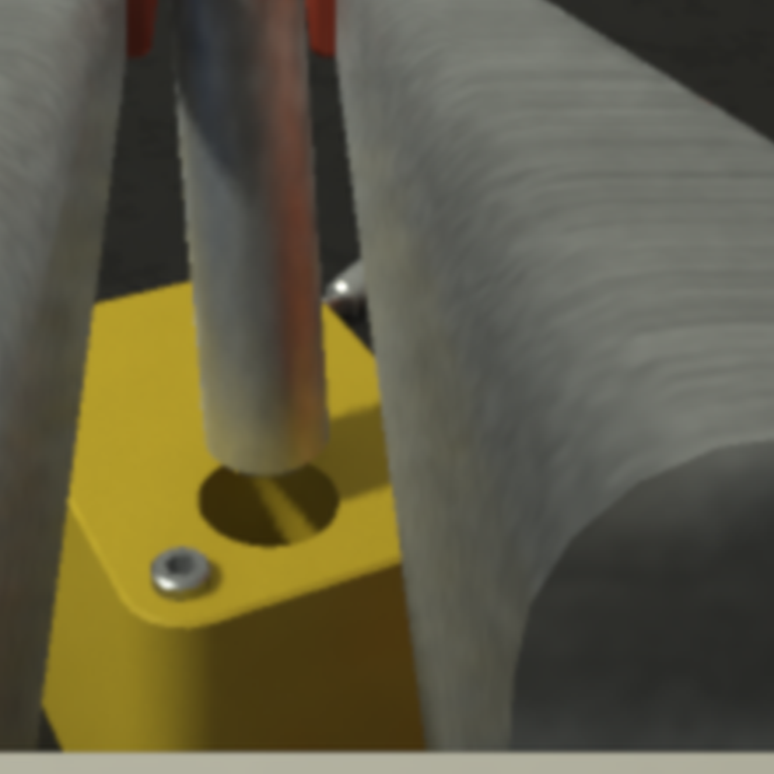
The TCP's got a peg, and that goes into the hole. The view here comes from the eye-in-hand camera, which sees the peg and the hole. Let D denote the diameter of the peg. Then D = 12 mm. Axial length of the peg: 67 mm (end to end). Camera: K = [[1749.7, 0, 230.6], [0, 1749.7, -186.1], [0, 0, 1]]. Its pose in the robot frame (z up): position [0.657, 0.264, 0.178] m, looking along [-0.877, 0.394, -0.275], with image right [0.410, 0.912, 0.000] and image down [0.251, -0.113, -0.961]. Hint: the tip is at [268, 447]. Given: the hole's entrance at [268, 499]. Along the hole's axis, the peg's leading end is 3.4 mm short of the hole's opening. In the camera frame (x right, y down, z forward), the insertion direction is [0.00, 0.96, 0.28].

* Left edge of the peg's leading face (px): [221, 449]
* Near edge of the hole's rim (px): [267, 547]
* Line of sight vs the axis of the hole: 53°
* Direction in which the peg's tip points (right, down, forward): [0.07, 0.96, 0.27]
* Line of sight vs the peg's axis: 54°
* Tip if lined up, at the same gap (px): [268, 468]
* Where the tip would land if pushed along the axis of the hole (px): [268, 478]
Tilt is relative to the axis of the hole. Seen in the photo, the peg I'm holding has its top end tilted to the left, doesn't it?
Yes
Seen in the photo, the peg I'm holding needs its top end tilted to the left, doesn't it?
No
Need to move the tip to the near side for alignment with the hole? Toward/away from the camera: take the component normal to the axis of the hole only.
Yes
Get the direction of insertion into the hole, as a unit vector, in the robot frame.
[0.00, 0.00, -1.00]
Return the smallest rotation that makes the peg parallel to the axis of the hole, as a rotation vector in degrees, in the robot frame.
[-3, 2, 0]
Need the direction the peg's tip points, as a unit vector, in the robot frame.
[0.03, 0.06, -1.00]
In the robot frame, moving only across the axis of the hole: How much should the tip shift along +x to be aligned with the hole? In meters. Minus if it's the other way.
0.0028
